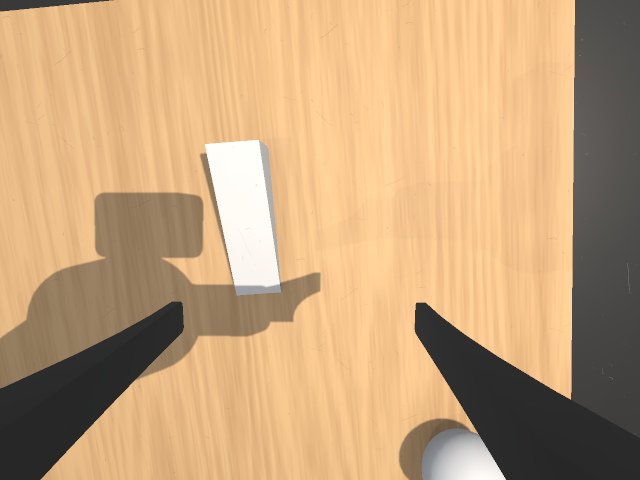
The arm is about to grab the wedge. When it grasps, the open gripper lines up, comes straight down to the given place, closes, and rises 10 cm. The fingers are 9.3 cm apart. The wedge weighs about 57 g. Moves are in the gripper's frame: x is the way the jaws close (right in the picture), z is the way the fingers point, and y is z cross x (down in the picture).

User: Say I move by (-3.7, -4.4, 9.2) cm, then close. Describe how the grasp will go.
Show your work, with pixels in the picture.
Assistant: Open fingertips: (178, 200) and (323, 200)
Their height above the table: 2.1 cm
Way in: clear.
The fingers overlap it by 0.5 cm from their tips.
Width at the pads: 3.2 cm
Once gripped, the pads press on it head-on.
Weight: about 57 g
Center of mass: (246, 203), 0.2 cm horizontally from the middle of where it's gripped
The pads can hold that.
Answer: It's held firmly, and lifts cleanly.

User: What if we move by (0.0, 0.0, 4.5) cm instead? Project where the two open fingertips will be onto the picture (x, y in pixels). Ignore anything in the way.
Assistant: (216, 286) and (393, 286)

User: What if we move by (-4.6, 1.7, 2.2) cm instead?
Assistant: (106, 334) and (303, 335)
